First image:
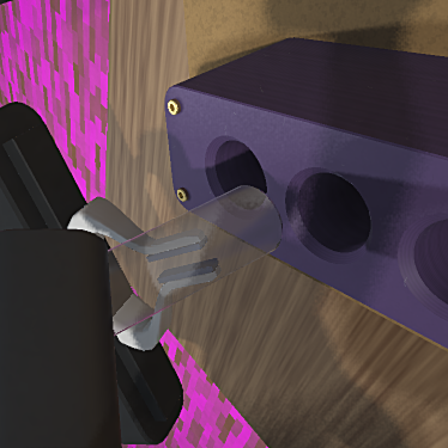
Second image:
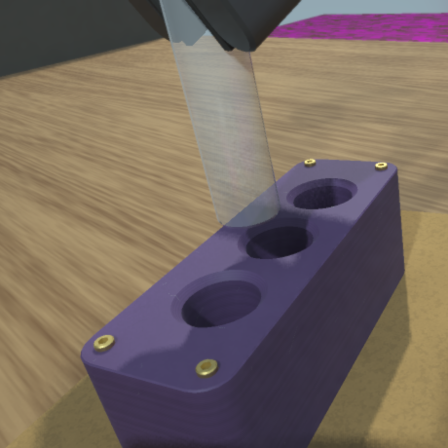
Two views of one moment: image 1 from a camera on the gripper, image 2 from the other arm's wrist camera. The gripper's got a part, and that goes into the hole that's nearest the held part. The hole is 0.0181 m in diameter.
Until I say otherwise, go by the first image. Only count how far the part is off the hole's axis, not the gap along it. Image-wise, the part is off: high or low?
High
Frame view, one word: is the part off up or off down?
up
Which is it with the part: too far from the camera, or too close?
Too far from the camera, 5.1 mm.
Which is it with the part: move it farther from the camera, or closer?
Move it closer to the camera, 5.1 mm.
